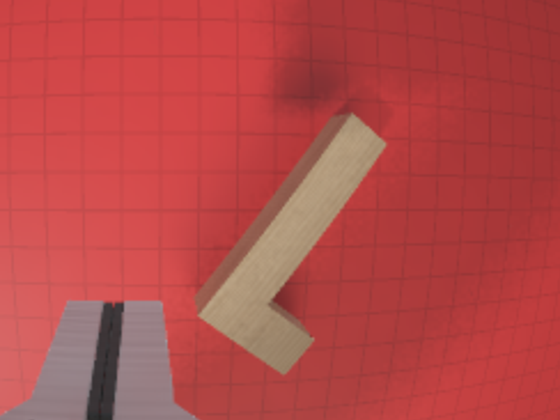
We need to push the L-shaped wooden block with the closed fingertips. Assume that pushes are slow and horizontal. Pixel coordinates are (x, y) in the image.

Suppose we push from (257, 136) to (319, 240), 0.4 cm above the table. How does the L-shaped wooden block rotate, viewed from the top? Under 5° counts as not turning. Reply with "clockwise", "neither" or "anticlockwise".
clockwise
